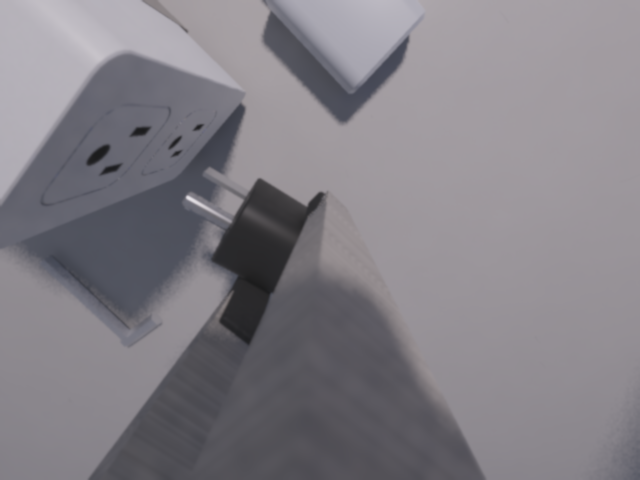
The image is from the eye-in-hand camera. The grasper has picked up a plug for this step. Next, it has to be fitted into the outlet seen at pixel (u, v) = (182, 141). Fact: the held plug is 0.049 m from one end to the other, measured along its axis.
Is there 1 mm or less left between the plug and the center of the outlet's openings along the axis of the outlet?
no

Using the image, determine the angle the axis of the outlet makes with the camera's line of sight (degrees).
77°

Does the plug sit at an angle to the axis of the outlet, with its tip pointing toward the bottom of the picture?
yes

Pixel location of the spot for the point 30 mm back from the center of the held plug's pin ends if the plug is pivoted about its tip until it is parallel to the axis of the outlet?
(264, 254)

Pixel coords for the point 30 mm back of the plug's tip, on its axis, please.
(275, 239)

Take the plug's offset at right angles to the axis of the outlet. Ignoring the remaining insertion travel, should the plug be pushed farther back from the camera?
Yes.

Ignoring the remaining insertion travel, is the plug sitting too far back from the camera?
No.

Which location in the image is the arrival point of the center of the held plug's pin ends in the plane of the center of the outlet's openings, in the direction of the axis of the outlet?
(150, 155)

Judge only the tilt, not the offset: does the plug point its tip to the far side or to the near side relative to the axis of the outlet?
near side

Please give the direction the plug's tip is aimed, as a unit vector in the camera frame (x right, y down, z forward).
[-0.83, -0.50, -0.27]
